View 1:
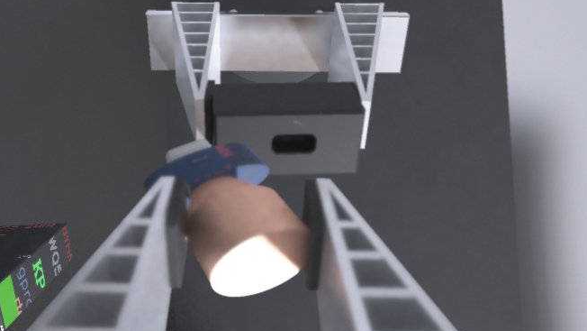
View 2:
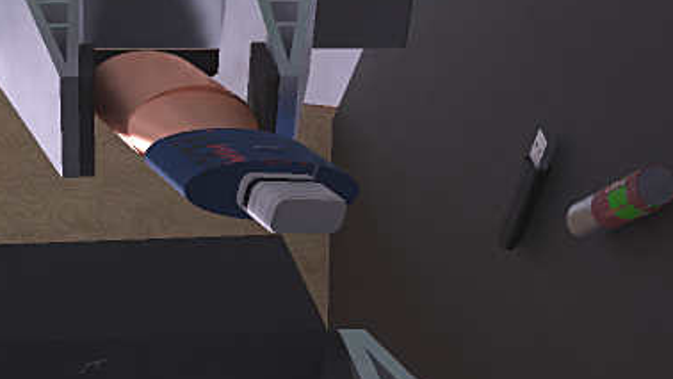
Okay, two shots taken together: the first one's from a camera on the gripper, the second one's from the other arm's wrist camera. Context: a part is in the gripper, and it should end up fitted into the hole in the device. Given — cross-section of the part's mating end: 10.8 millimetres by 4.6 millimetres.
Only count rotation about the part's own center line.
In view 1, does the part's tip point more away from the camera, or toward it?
away

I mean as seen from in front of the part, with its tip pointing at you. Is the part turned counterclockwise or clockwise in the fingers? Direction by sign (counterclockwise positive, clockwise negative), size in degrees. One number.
-11

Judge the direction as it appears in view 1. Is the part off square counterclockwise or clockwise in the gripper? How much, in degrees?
11° counterclockwise

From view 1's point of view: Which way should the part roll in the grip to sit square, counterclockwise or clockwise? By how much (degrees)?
11° clockwise
